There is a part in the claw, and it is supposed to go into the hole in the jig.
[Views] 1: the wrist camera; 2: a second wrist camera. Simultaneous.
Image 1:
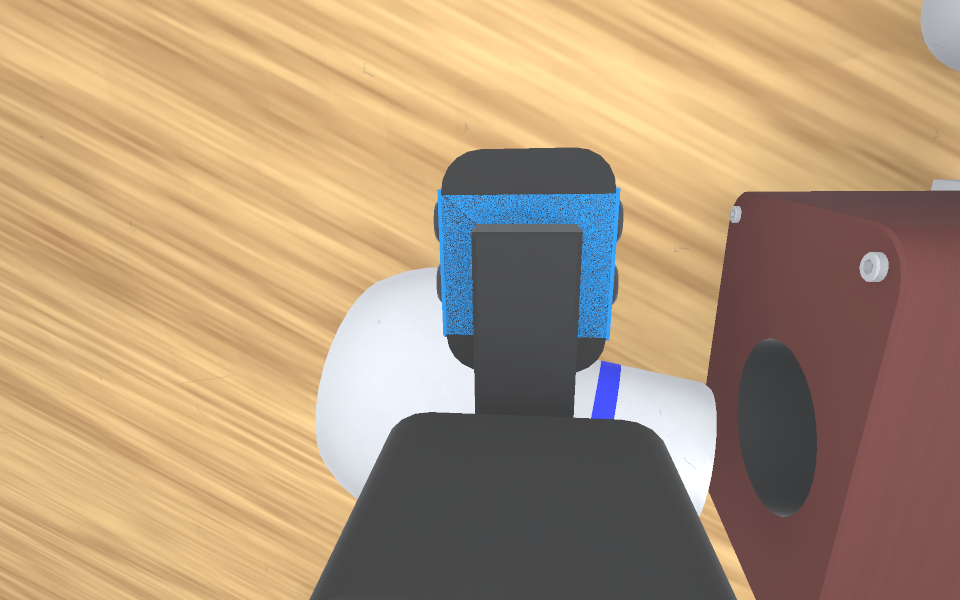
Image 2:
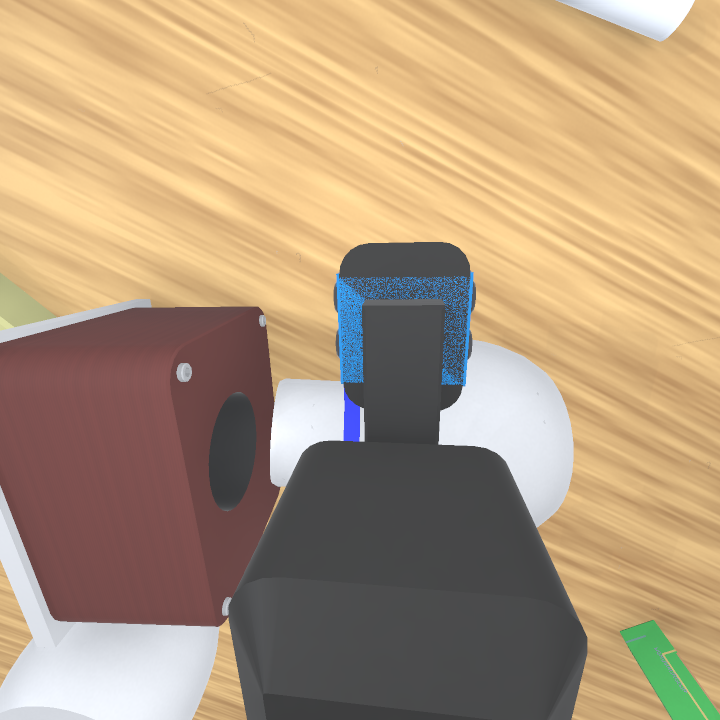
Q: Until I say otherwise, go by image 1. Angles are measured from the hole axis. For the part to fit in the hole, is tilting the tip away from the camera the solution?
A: Yes
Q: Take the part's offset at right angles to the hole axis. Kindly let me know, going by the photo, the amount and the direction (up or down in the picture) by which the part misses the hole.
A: Down, 7.1 mm
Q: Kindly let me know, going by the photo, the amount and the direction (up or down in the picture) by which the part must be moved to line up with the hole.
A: Up, 7.1 mm
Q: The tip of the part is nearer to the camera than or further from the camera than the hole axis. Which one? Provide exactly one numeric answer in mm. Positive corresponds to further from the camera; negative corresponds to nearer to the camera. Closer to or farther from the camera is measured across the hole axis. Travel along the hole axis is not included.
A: 2.3
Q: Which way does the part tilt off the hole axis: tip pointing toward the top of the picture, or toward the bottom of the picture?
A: Down
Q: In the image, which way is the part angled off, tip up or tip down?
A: Tip down
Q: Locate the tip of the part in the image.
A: (695, 455)
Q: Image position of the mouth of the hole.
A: (770, 423)
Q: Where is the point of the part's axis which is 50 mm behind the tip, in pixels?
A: (460, 395)
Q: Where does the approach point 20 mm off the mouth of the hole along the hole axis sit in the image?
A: (661, 416)
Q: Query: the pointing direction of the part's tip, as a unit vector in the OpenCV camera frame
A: [0.95, 0.18, -0.26]
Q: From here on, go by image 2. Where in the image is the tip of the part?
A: (277, 430)
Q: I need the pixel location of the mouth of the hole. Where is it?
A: (236, 449)
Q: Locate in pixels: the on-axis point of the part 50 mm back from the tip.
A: (450, 436)
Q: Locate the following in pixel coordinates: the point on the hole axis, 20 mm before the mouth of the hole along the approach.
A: (304, 449)
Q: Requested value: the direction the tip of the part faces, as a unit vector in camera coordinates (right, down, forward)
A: [-0.99, -0.06, -0.13]
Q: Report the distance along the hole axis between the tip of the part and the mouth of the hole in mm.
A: 13.2 mm
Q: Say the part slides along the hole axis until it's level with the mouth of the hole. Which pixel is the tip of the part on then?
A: (230, 430)
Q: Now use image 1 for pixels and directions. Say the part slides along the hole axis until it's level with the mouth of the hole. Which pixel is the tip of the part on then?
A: (768, 461)
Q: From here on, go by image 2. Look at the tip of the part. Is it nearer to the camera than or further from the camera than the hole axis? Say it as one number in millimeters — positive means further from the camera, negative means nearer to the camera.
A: -5.3
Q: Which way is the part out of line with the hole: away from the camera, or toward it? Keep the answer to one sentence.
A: It is out of line toward the camera.
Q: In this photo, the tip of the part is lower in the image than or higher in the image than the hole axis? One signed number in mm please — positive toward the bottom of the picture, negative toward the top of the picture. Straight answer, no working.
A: -5.2
